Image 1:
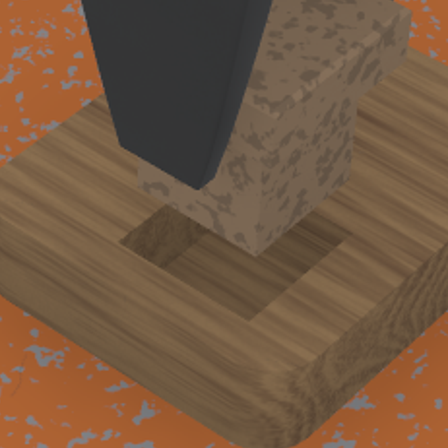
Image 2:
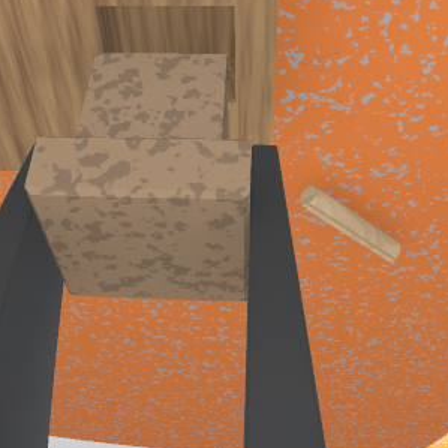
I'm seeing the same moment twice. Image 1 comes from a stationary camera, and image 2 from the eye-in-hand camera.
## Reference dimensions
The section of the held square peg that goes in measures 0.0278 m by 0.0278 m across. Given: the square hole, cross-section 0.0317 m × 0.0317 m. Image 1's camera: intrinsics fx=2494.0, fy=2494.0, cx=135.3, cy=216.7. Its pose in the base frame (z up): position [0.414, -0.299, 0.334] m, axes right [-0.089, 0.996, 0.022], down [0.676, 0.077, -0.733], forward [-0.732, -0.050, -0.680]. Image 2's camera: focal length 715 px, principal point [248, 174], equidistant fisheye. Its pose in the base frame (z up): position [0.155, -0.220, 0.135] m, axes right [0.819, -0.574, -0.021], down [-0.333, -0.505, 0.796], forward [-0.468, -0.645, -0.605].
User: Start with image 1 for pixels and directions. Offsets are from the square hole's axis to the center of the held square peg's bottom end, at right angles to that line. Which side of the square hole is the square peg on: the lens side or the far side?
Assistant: the lens side
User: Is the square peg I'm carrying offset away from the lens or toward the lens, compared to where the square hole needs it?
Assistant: It's offset toward the lens.
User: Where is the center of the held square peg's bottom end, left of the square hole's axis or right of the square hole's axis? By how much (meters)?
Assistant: right, 0.0009 m
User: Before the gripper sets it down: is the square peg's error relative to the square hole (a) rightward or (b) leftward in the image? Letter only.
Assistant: a
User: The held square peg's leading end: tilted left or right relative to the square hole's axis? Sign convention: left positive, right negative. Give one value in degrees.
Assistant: 0
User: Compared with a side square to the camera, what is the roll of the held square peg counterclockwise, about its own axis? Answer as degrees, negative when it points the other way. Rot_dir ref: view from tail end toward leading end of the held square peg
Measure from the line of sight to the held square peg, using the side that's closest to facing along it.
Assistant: -36
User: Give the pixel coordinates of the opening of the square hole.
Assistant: [235, 237]
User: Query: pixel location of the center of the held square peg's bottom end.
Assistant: [243, 187]
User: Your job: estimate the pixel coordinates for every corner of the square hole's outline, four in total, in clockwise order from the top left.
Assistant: [117, 242], [222, 159], [352, 233], [248, 321]
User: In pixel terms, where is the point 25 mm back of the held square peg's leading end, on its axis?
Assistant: [250, 84]
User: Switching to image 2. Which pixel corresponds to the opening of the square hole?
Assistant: [169, 56]
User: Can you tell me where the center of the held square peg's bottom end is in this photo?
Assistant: [166, 95]
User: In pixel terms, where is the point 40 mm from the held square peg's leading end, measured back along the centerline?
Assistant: [147, 247]
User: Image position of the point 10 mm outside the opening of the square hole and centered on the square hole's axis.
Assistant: [164, 86]
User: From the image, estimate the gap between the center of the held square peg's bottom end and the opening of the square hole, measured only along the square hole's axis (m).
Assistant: 0.0143 m
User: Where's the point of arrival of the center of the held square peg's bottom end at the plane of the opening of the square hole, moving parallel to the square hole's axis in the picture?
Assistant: [172, 51]
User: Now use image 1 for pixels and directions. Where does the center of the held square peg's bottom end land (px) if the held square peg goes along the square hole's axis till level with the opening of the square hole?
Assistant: [239, 244]
